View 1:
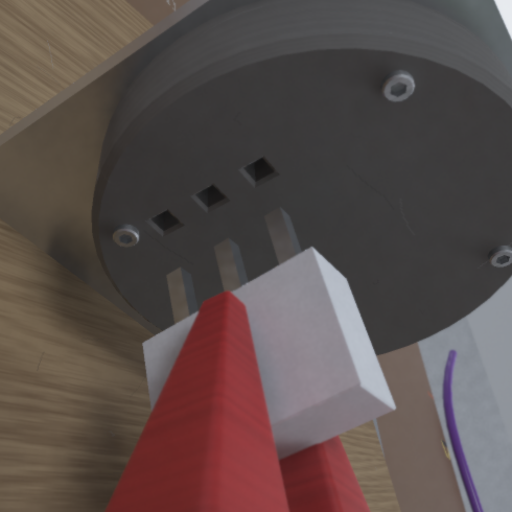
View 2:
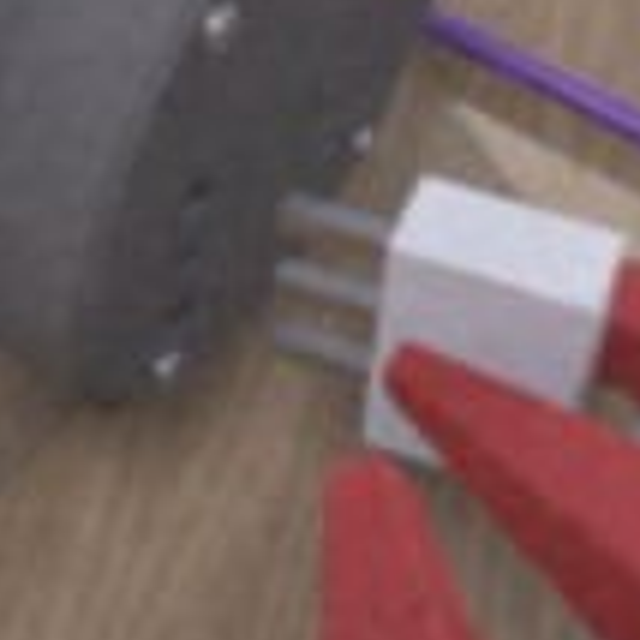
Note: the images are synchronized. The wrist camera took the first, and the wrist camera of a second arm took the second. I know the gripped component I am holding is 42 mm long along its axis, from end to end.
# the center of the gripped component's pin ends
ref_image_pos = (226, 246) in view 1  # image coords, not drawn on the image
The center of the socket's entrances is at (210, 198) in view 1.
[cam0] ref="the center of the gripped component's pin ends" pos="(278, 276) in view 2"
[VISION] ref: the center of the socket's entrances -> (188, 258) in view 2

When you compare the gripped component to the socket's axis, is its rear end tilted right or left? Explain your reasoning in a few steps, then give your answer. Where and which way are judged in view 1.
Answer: Tip at (226, 246)
30 mm back along its center line: (259, 379)
If it were straight, that would be at (229, 376)
The difference has a component of 30.9 px right
At about 5.95 px/mm, that's 30.9 / 5.95 = 5.2 mm
Its rear end leans asin(5.2 / 30) = 10° that way, so its tip points left
Final answer: right

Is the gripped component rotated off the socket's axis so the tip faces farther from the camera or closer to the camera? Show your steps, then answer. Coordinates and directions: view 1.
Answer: If it were straight, the gripped component would be seen about 46° from end-on
It's seen about 51° from end-on
Its rear end leans 51 - 46 = 5° farther from the camera, so its tip points closer to the camera
Final answer: closer

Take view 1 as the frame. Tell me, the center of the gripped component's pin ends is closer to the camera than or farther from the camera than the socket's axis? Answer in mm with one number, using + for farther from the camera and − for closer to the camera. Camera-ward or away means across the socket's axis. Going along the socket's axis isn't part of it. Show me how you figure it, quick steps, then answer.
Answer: View 1: tip at (226, 246), socket at (210, 198)
View 2: tip at (278, 276), socket at (188, 258)
Let g be the gap along the axis, d the offset away from view 1's camera, and s the offset to the right in view 1
s ≈ 3.1 mm
In view 1 it looks 9.4 mm out along the axis: 0.67 g + 0.74 d - 0.01 s = 9.4
In view 2 it looks 11.2 mm out along the axis: 0.96 g + 0.28 d - 0.09 s = 11.2
Solving: g = 11.2 mm, d = 2.6 mm
Final answer: 2.6

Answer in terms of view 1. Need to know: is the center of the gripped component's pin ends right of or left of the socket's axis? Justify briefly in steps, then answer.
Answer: Tip at (226, 246), socket at (210, 198)
Gap along the axis ≈ 11.2 mm
Pushed straight in, it lands at (225, 207)
Its miss has a component of 14.8 px right
Scale that way ≈ 4.81 px/mm
Offset = 14.8 / 4.81 = 3.1 mm
Final answer: right

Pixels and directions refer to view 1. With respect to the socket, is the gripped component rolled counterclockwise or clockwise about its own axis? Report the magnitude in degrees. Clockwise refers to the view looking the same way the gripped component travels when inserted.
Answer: 0°
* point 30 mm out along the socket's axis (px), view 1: (210, 313)
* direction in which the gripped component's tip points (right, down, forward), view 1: [-0.18, -0.75, 0.63]
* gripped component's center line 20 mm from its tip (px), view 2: (424, 323)
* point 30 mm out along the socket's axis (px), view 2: (387, 370)
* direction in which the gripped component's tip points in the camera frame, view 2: [-0.88, -0.26, 0.40]
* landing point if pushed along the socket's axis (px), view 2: (206, 235)

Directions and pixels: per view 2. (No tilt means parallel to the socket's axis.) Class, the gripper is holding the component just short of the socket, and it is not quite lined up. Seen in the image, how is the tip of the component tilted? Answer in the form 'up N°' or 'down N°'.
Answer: down 11°

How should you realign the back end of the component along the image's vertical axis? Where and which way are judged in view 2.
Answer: Tilt it down
